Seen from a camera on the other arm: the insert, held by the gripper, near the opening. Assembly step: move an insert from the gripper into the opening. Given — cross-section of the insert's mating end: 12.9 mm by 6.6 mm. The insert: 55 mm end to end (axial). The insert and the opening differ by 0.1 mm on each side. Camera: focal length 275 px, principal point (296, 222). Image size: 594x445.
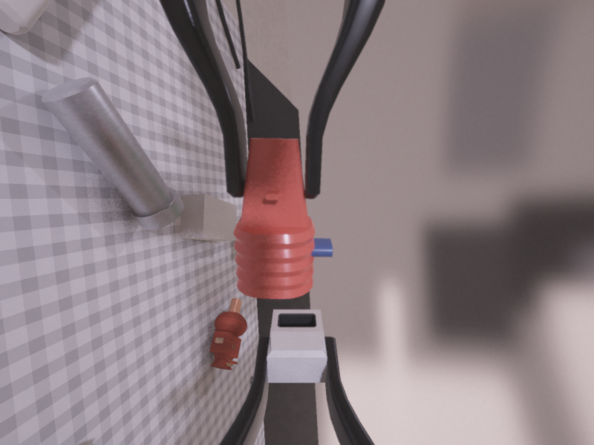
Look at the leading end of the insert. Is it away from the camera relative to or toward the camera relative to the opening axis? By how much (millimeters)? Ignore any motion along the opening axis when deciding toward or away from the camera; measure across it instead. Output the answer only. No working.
away, 2 mm

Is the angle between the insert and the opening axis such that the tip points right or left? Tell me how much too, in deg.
left, 1 deg

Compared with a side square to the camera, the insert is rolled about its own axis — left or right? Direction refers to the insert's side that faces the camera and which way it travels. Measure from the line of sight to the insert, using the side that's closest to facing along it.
left

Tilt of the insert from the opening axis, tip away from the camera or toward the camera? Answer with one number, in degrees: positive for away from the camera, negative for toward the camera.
0

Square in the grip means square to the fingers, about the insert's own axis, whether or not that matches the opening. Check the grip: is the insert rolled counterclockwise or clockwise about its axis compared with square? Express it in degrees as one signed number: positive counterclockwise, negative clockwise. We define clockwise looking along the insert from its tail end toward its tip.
0
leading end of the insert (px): (275, 295)
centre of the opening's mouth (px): (297, 320)
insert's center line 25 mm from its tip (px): (275, 231)
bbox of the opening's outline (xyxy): [278, 314, 315, 326]
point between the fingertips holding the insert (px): (275, 194)
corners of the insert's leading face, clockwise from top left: (260, 289), (292, 290), (292, 300), (257, 299)
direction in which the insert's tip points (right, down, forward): [-0.02, 0.94, 0.33]
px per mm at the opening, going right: 2.7
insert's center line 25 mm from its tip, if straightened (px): (273, 231)
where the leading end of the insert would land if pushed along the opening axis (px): (276, 317)
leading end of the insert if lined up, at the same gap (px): (297, 296)
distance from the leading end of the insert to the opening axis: 8 mm
